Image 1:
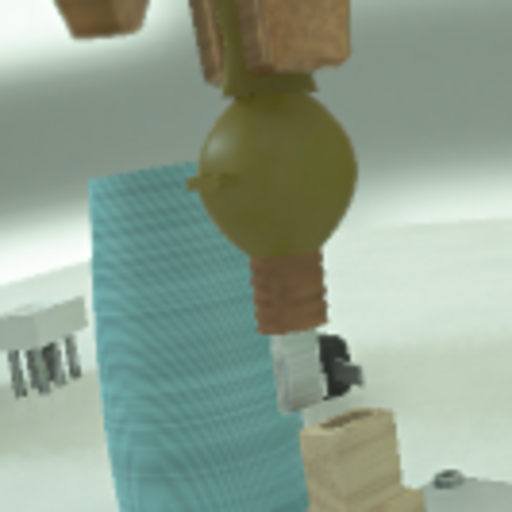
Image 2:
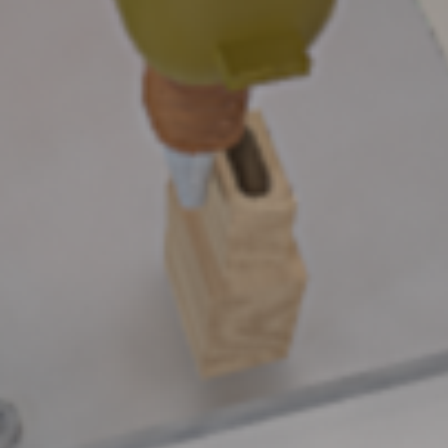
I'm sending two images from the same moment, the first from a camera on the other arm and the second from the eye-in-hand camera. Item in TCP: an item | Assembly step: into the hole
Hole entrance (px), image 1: (346, 419)
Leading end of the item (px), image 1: (301, 406)
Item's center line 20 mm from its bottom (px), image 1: (286, 265)
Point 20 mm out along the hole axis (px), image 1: (326, 275)
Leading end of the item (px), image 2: (184, 177)
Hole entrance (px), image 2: (246, 160)
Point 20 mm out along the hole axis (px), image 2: (263, 36)
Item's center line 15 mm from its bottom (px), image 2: (196, 82)
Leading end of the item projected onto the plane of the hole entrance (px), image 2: (183, 187)
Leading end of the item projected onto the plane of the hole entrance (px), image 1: (303, 418)

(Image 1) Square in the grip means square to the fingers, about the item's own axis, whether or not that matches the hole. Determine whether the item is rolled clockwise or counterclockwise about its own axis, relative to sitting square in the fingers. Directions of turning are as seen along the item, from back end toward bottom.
Counterclockwise

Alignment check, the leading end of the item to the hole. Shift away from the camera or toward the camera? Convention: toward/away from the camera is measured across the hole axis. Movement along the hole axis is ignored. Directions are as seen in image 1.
Toward

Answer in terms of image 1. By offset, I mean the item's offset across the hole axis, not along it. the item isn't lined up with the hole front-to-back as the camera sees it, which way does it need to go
forward, toward the camera

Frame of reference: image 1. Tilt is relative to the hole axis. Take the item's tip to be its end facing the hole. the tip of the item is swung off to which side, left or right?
left
